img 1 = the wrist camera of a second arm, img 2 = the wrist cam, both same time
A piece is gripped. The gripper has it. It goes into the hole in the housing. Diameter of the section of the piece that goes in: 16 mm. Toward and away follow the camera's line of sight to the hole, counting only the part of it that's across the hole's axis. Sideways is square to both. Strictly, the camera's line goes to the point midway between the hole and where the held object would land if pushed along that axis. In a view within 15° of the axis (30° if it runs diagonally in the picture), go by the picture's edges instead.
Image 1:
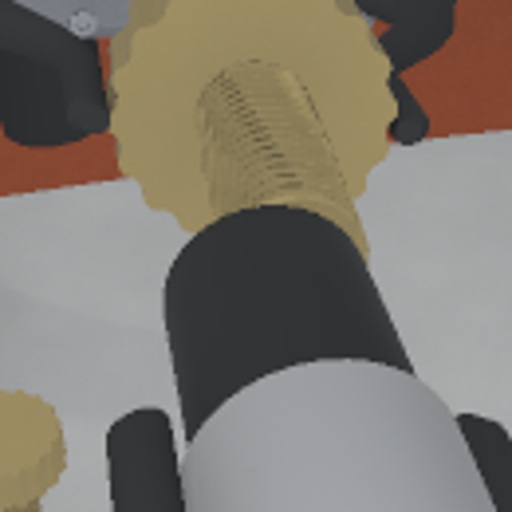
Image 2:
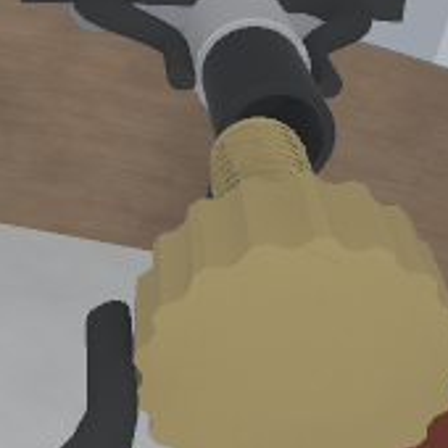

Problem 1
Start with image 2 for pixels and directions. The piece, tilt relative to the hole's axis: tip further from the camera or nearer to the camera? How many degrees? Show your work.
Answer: Tip at (257, 159)
50 mm back along its center line: (297, 360)
If it were straight, that would be at (316, 362)
The difference has a component of 6.4 px nearer to the camera
At about 6.36 px/mm, that's 6.4 / 6.36 = 1.0 mm
Its tail end leans asin(1.0 / 50) = 1° that way, so its tip points further from the camera
=> Further, 1 deg
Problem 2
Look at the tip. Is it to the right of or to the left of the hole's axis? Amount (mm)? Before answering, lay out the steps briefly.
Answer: Tip at (257, 159), hole at (277, 139)
Gap along the axis ≈ 7.6 mm
Pushed straight in, it lands at (250, 138)
Its miss has a component of 25.0 px to the left
Scale that way ≈ 5.84 px/mm
Offset = 25.0 / 5.84 = 4.3 mm
=> Left, 4.3 mm
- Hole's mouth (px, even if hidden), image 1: (266, 296)
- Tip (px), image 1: (297, 262)
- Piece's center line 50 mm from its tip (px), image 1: (245, 87)
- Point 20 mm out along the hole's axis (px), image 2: (299, 198)
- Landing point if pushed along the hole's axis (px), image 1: (311, 299)
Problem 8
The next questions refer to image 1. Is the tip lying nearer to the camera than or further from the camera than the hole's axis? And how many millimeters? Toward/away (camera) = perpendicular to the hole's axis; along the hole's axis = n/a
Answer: Further, 2.0 mm
